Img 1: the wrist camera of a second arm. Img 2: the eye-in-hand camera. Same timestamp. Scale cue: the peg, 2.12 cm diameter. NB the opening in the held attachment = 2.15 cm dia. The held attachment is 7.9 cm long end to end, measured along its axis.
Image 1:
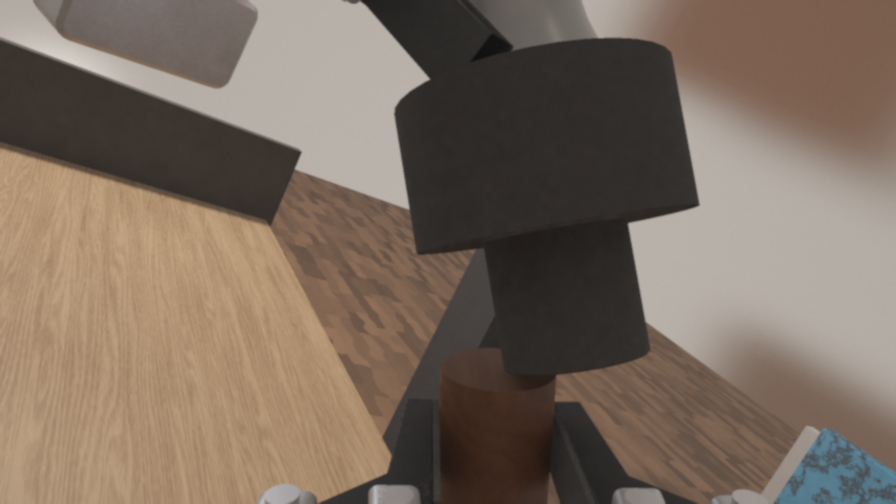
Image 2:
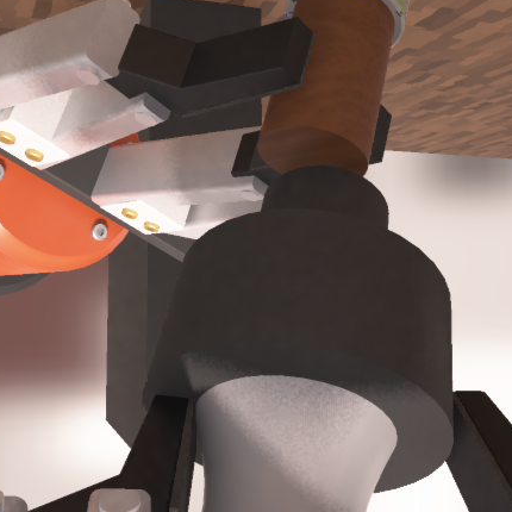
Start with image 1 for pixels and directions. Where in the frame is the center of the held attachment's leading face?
[576, 359]
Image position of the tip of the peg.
[498, 368]
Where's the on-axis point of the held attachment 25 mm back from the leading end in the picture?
[551, 219]
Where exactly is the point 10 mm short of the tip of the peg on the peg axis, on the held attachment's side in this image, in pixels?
[501, 315]
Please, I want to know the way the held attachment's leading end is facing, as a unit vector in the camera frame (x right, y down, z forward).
[0.16, 0.99, -0.05]
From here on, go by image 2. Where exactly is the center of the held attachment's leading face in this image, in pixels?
[325, 210]
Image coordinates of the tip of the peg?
[312, 157]
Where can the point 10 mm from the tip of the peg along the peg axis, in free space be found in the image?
[301, 204]
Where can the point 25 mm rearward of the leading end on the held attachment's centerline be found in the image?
[311, 312]
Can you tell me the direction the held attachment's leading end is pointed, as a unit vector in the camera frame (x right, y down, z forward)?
[0.14, -0.72, 0.68]
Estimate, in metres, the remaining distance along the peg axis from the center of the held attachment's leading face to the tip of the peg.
0.0039 m
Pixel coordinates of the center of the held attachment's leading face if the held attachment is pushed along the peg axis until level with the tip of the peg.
[328, 194]
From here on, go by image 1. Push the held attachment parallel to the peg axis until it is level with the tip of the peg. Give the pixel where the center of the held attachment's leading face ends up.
[574, 380]
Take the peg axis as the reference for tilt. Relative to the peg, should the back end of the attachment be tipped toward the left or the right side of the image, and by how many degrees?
Toward the right side, 13 degrees
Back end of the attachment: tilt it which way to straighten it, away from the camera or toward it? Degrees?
Toward the camera, 12°
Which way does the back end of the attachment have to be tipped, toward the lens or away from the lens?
Toward the lens
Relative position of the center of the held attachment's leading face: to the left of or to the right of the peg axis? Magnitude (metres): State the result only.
right, 0.0137 m
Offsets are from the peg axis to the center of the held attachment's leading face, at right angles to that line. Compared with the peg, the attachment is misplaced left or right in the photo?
Right
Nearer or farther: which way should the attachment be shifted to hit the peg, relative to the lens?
Farther
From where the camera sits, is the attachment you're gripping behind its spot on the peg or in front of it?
In front
